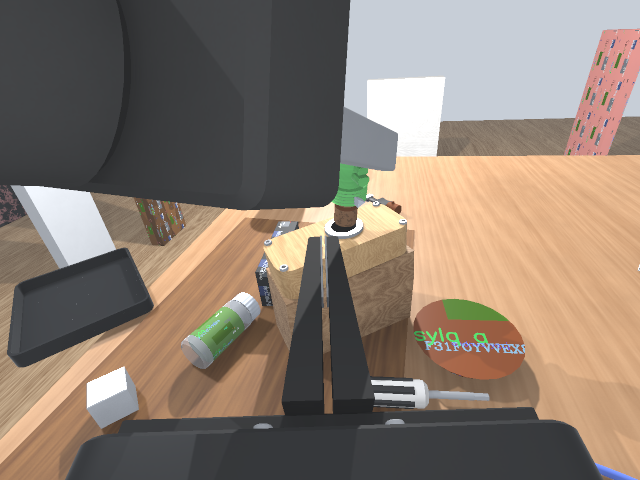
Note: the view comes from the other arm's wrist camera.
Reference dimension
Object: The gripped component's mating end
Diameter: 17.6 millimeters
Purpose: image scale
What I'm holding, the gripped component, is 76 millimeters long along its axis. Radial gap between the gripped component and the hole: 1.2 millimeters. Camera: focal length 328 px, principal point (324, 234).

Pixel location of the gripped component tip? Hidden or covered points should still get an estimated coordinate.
(345, 220)
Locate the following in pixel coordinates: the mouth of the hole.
(343, 225)
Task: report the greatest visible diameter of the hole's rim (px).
25
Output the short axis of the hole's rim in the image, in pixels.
13
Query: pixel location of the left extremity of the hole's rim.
(331, 227)
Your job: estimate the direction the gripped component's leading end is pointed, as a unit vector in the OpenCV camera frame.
[-0.02, 0.79, 0.61]
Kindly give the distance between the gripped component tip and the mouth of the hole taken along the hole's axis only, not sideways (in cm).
0.89
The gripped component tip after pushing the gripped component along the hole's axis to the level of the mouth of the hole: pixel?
(346, 230)
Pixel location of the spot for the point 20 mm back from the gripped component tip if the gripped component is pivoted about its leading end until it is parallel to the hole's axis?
(342, 197)
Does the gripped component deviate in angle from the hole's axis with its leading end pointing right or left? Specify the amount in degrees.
8 degrees left
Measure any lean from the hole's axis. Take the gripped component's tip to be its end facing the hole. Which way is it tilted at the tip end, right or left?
left
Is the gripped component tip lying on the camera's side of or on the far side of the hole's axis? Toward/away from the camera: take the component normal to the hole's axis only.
Camera's side
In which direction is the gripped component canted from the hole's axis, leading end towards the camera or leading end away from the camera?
Away
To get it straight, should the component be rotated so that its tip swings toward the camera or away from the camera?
Toward the camera
